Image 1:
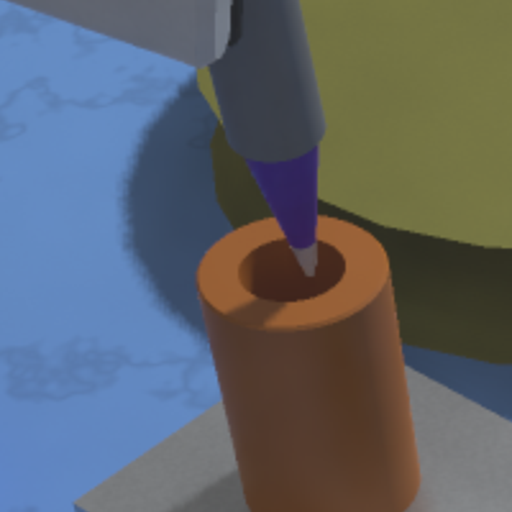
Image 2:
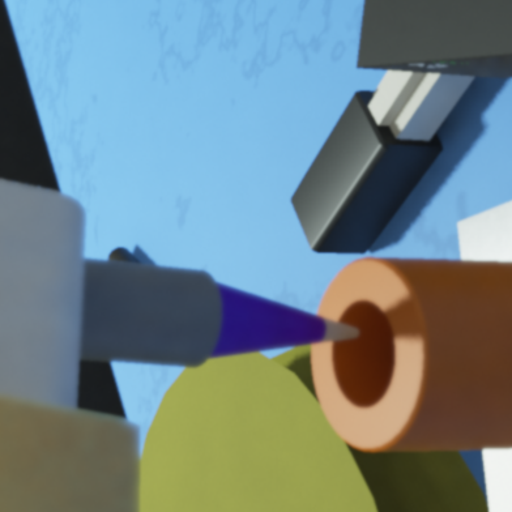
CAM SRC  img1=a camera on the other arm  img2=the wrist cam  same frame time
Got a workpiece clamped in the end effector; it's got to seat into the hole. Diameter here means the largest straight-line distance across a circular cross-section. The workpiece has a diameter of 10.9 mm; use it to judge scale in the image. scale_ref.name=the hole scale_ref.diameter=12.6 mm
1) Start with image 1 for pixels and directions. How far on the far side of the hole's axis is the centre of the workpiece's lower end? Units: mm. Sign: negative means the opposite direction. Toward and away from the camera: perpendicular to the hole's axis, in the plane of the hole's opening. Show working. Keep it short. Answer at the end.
Image 1: leading end at (310, 273), hole at (292, 269)
Image 2: leading end at (355, 333), hole at (362, 353)
Let g be the gap along the axis, d the offset away from image 1's camera, and s the offset to the right in image 1
s ≈ 2.0 mm
In image 1 it looks -0.8 mm out along the axis: 0.81 g + 0.58 d = -0.8
In image 2 it looks -2.4 mm across the axis (down is positive): 0.86 d - 0.51 s = -2.4
Solving: g = 0.2 mm, d = -1.6 mm
So: -1.6
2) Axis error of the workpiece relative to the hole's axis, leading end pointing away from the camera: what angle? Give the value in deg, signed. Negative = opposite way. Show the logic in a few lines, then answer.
Leading end at (310, 273)
30 mm back along its center line: (259, 61)
If it were straight, that would be at (268, 43)
The difference has a component of 15.2 px towards the camera
At about 5.09 px/mm, that's 15.2 / 5.09 = 3.0 mm
Its rear end leans asin(3.0 / 30) = 6° that way, so its leading end points away from the camera
So: 6
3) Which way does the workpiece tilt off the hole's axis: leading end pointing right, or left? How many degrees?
Right, 2°
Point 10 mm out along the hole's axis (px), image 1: (278, 196)
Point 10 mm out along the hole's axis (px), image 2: (283, 353)
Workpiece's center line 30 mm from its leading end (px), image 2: (121, 312)
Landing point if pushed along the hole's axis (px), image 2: (357, 333)
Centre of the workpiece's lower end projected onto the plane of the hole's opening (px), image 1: (310, 275)
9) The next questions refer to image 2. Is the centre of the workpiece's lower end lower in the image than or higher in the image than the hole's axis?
Higher
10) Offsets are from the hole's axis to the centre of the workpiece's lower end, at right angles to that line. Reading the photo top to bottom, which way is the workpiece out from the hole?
Toward the top
